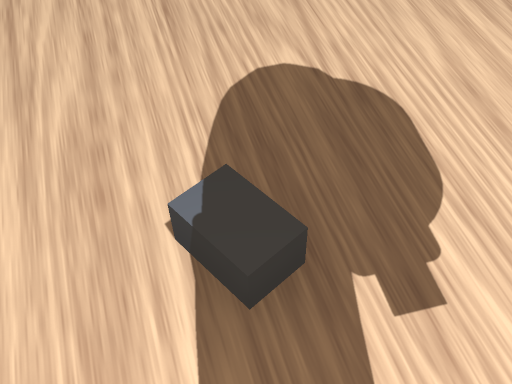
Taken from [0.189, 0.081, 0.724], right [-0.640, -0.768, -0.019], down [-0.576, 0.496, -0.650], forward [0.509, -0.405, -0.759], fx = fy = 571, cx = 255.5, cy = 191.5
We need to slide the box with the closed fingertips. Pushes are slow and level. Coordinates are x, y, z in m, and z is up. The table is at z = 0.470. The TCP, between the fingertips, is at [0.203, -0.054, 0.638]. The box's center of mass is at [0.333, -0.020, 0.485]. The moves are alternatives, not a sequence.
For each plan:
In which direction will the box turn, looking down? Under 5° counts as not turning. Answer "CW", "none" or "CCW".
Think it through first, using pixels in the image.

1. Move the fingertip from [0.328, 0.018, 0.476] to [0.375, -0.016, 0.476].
Center of mass: [237, 233]
Path: [185, 292] to [186, 202]
Looking along the push, its line passes 0.028 m left of the center of mass.
Pushing on the left turns it clockwise.
Answer: CW

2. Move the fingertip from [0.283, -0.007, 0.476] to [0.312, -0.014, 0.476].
Center of mass: [237, 233]
Path: [282, 324] to [255, 276]
The line of the push goes through the center of mass.
That leaves almost no lever to turn it.
Answer: none

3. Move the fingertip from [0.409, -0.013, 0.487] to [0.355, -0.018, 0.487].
Center of mass: [237, 233]
Path: [146, 158] to [208, 208]
The line of the push goes through the center of mass.
That leaves almost no lever to turn it.
Answer: none

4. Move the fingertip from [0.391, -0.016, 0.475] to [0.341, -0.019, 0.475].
Center of mass: [237, 233]
Path: [171, 187] to [228, 237]
The line of the push goes through the center of mass.
That leaves almost no lever to turn it.
Answer: none
